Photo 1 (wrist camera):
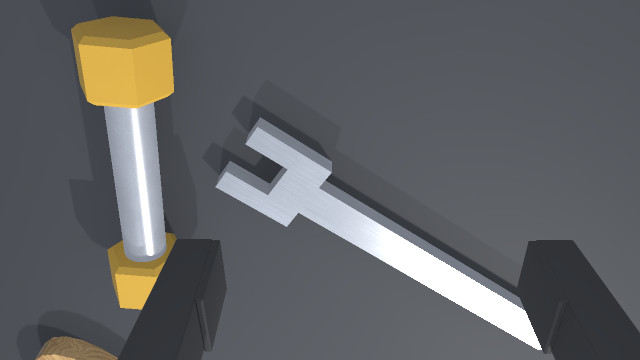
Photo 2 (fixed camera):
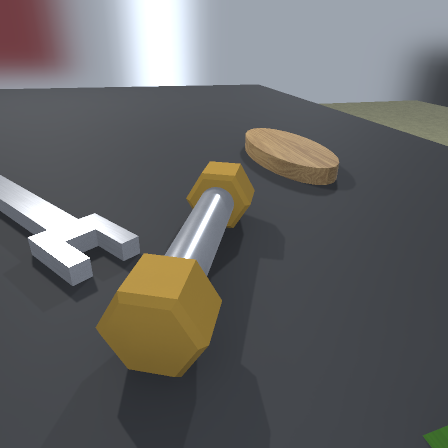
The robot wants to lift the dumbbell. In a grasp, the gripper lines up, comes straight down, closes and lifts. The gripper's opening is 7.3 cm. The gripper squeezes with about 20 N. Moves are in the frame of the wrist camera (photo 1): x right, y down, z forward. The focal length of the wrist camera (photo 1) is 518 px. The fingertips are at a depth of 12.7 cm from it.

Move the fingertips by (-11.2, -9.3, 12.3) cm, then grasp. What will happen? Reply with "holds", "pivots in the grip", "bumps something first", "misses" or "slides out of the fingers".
pivots in the grip

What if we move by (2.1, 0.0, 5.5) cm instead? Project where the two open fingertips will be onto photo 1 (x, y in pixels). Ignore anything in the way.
(313, 239) and (521, 239)

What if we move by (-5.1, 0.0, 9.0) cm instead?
(142, 229) and (315, 230)

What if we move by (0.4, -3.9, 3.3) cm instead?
(256, 121) and (492, 120)

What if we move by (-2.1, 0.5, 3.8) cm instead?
(179, 259) and (407, 260)

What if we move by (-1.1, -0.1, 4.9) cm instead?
(219, 238) and (434, 238)
